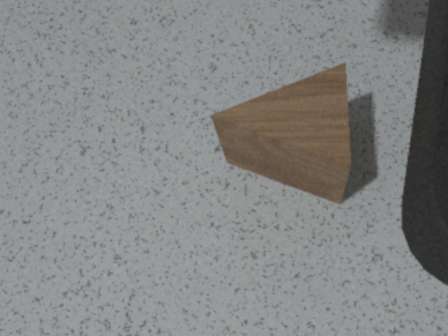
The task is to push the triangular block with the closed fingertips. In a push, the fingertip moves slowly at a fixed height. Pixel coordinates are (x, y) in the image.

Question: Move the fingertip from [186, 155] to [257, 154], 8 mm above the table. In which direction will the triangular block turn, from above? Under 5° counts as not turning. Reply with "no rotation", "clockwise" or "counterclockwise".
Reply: no rotation
